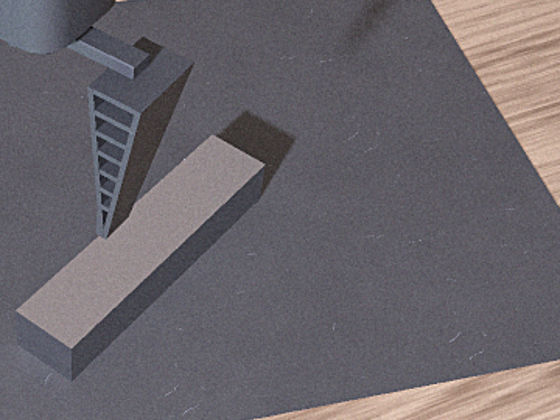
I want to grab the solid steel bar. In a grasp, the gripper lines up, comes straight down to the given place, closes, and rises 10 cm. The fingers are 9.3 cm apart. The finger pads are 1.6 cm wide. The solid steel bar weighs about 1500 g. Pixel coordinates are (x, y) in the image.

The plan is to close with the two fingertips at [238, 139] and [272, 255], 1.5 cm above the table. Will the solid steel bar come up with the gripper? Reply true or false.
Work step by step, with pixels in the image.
Way in: clear.
The fingers overlap it by 1.4 cm from their tips.
They meet a corner or a slope.
That's too steep for friction to hold.
Answer: false
